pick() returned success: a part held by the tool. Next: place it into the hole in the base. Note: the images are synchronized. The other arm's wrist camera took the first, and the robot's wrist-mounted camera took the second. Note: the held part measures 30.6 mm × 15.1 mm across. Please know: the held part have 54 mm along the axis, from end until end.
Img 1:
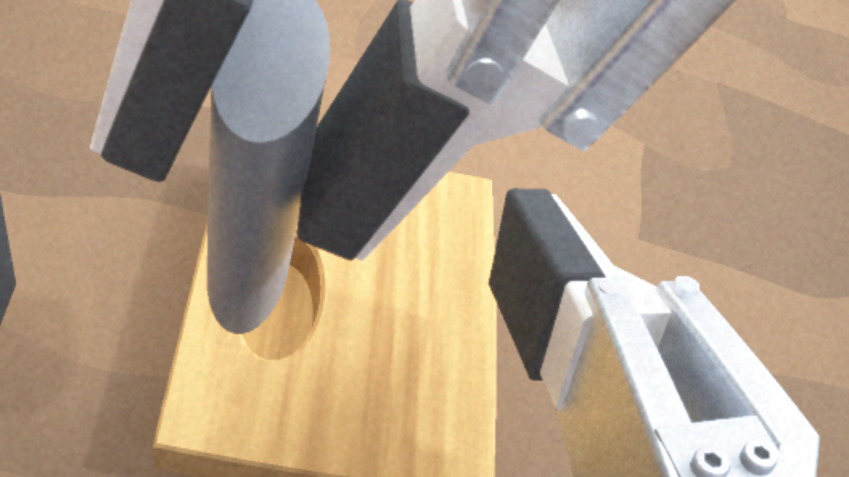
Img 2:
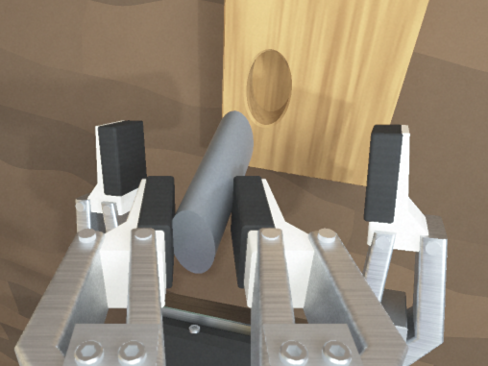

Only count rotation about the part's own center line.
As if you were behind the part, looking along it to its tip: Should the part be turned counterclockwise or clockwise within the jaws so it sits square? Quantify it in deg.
clockwise, 3 degrees

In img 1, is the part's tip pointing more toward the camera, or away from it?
away

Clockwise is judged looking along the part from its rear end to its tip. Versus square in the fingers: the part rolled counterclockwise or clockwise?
counterclockwise
